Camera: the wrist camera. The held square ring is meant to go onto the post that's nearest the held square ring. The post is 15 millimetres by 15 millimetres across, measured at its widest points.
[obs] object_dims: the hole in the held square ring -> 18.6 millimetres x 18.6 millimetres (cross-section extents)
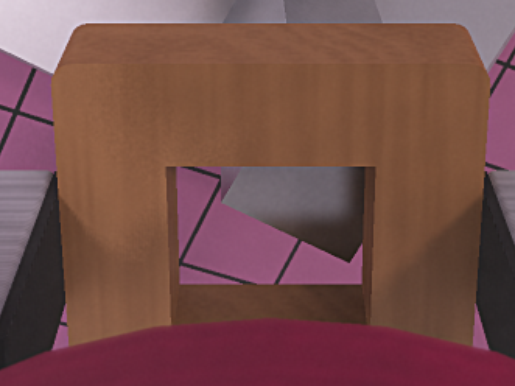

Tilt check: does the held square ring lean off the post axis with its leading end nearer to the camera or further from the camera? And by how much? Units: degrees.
Further, 1°
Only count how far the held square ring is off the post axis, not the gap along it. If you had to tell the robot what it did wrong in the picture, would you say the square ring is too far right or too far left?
I'd say it's too far left.
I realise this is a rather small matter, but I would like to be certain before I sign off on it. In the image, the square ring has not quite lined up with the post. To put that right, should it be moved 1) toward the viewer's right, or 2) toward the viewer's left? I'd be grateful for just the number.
1
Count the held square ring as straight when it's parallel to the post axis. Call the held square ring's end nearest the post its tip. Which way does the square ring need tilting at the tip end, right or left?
Left
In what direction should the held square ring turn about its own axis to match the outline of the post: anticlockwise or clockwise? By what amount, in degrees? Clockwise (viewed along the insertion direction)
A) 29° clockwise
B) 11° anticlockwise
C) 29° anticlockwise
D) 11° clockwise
A
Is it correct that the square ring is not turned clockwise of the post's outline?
Yes
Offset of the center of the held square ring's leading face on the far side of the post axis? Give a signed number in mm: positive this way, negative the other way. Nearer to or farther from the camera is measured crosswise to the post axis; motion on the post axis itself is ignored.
2
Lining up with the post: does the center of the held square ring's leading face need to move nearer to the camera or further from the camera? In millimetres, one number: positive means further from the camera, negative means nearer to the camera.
-2
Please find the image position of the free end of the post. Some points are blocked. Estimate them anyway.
(322, 175)
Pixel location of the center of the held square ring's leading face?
(270, 202)
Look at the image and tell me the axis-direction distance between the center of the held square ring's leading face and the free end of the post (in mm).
1 mm
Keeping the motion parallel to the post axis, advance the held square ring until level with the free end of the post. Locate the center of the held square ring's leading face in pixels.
(270, 197)
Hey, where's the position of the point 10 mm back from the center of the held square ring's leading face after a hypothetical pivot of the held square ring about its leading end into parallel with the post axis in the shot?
(274, 254)
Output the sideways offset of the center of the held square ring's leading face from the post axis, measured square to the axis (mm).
6 mm
